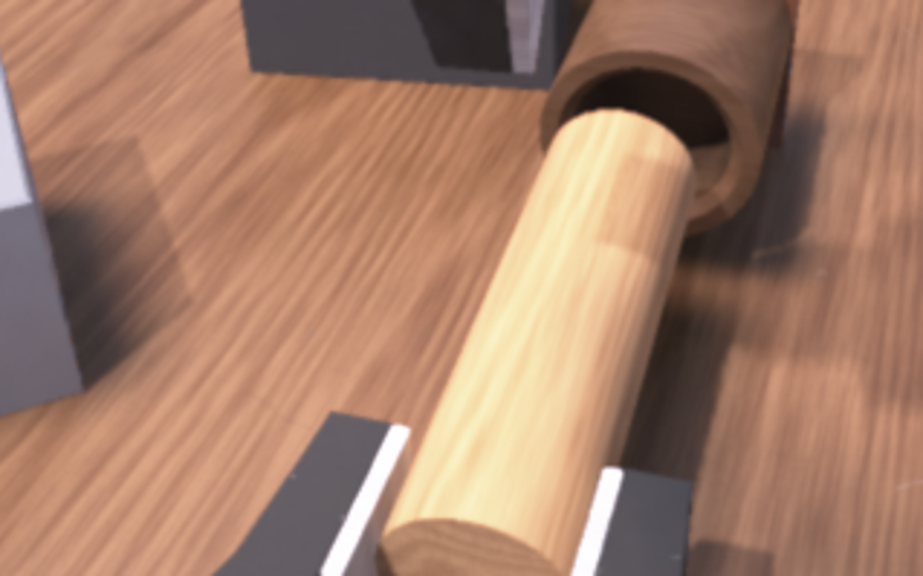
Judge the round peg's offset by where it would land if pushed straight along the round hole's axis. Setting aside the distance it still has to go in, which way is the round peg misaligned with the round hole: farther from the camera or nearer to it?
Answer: Nearer
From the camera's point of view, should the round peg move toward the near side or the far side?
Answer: Toward the far side.
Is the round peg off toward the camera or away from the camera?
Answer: toward the camera
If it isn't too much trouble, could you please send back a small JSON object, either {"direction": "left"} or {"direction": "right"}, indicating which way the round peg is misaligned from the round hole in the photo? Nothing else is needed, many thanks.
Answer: {"direction": "left"}
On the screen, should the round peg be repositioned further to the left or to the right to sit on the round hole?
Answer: It should be repositioned further to the right.
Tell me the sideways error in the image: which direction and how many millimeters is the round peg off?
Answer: Left, 2.6 mm
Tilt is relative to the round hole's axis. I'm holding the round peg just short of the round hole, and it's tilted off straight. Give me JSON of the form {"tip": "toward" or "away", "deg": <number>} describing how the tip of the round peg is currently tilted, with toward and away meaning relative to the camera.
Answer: {"tip": "toward", "deg": 2}
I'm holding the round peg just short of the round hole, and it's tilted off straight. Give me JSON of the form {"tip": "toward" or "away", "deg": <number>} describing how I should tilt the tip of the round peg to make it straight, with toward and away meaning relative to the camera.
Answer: {"tip": "away", "deg": 2}
